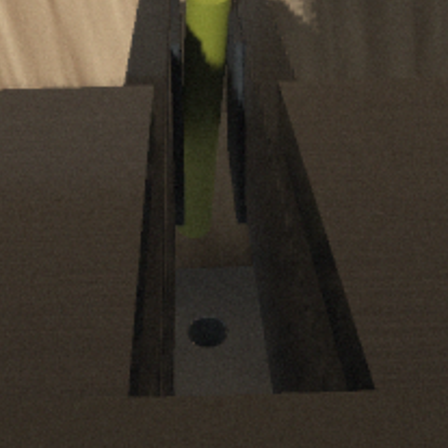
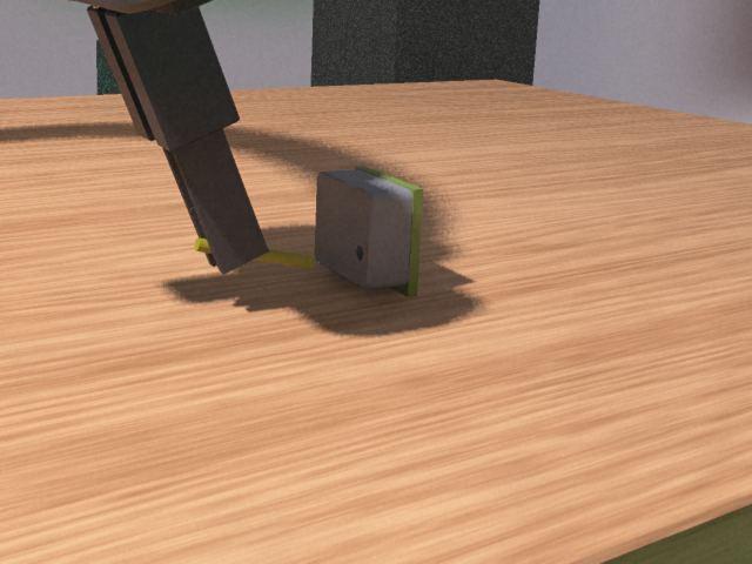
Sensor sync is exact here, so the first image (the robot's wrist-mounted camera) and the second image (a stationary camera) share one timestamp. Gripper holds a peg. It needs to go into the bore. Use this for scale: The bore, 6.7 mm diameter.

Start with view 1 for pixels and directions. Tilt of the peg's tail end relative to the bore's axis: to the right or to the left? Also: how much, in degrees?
3° right
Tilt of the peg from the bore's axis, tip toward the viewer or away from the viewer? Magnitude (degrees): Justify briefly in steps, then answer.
If it were straight, the peg would be seen about 45° from end-on
It's seen about 33° from end-on
Its tail end leans 45 - 33 = 12° toward the viewer, so its tip points away from the viewer
Answer: 12° away
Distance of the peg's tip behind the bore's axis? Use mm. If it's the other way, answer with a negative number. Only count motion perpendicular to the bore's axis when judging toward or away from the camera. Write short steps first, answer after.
View 1: tip at (193, 223), bore at (207, 331)
View 2: tip at (311, 262), bore at (359, 252)
Let g be the gap along the axis, d the offset away from view 1's camera, and s the offset to the right in view 1
s ≈ -2.0 mm
In view 1 it looks 17.1 mm out along the axis: 0.64 g + 0.77 d + 0.01 s = 17.1
In view 2 it looks 2.1 mm across the axis (down is positive): 0.95 d - 0.3 s = 2.1
Solving: g = 24.9 mm, d = 1.6 mm
Answer: +1.6
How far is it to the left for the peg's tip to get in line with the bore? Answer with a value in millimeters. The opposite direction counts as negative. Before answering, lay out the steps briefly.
Tip at (193, 223), bore at (207, 331)
Gap along the axis ≈ 24.8 mm
Pushed straight in, it lands at (196, 324)
Its miss has a component of 11.2 px to the left
Scale that way ≈ 5.75 px/mm
Offset = 11.2 / 5.75 = 1.9 mm
Answer: -1.9
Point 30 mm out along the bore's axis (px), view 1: (205, 206)
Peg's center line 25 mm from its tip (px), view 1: (200, 128)
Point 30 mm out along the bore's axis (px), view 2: (299, 258)
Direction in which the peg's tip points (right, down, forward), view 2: [0.87, 0.13, 0.48]
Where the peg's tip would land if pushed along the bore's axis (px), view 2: (361, 257)
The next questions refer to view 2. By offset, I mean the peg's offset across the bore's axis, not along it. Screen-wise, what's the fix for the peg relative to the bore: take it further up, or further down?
Take it further up on the screen.
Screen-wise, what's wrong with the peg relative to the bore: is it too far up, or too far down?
It's too far down on the screen.
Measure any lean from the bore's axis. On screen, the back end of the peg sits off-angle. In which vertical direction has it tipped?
Up
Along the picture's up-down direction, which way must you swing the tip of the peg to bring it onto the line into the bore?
Upward
